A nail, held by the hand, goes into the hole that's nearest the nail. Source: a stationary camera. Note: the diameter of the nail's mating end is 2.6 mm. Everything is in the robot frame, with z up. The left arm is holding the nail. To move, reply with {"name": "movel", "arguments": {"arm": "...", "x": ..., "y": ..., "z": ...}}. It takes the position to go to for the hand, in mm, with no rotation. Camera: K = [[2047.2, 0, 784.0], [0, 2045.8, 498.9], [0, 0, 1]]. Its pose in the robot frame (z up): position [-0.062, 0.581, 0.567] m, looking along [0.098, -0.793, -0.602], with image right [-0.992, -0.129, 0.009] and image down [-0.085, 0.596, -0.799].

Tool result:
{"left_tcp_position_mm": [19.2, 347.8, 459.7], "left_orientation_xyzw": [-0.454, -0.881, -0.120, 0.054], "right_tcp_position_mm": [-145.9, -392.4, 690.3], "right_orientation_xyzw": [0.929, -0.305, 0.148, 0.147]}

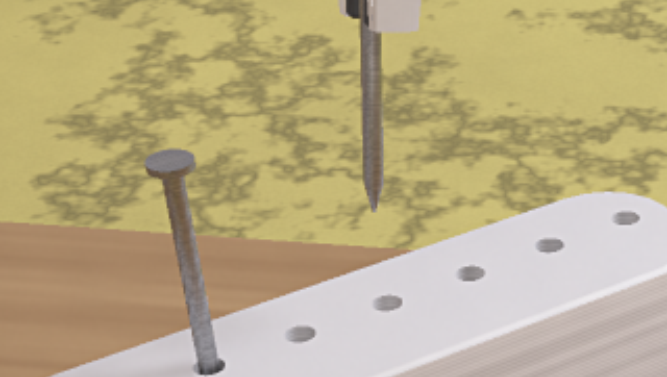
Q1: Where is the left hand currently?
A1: [19.2, 347.8, 459.7]
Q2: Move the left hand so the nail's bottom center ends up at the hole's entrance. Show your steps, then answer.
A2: Now at [19.2, 347.8, 459.7]
Move by [0.0, -0.5, -14.1]
x: 19.2 + 0.0 = 19.2
y: 347.8 - 0.5 = 347.3
z: 459.7 - 14.1 = 445.6
Answer: {"name": "movel", "arguments": {"arm": "left", "x": 19.2, "y": 347.3, "z": 445.6}}
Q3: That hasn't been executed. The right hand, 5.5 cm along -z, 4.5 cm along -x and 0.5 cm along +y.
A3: {"name": "movel", "arguments": {"arm": "right", "x": -190.9, "y": -387.4, "z": 635.3}}
